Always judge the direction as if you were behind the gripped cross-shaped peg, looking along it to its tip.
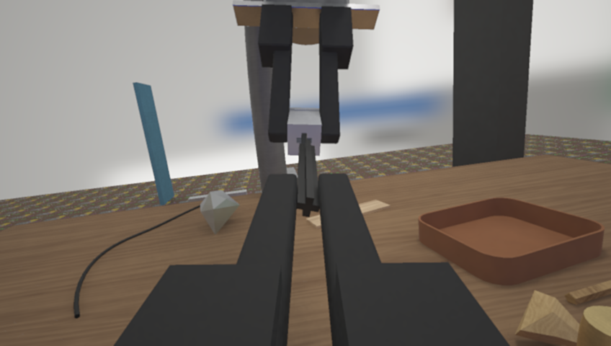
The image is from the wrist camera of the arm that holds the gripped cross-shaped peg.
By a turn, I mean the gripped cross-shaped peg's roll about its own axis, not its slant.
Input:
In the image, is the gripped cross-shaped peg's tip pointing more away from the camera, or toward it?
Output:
away
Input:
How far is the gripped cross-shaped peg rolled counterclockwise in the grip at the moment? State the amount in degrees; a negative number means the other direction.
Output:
-12
